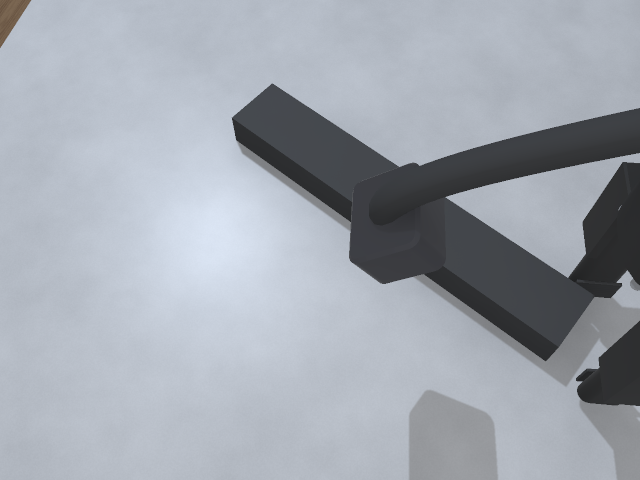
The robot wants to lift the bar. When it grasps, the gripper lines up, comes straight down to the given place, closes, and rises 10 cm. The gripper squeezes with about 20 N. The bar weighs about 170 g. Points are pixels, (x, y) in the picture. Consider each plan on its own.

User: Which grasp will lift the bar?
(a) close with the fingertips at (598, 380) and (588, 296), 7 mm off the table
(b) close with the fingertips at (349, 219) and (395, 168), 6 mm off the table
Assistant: (b)
